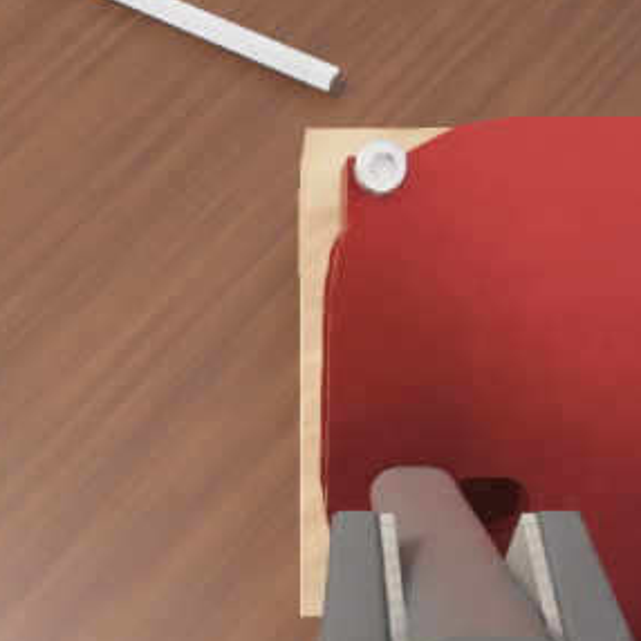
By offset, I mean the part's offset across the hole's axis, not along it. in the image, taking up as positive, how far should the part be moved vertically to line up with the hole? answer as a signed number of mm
-1.6 mm

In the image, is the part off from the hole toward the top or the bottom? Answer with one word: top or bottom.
top

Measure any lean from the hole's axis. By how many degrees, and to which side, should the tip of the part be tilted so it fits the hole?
2° to the left

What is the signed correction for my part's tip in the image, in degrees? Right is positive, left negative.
-2°

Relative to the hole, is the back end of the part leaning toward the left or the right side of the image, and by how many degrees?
Toward the left side, 2 degrees

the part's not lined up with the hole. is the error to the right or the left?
to the left

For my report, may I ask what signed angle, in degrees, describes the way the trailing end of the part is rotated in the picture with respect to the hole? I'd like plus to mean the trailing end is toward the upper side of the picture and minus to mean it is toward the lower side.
-2°

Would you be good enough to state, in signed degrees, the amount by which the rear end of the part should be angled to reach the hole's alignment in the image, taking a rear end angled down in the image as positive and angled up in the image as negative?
-2°
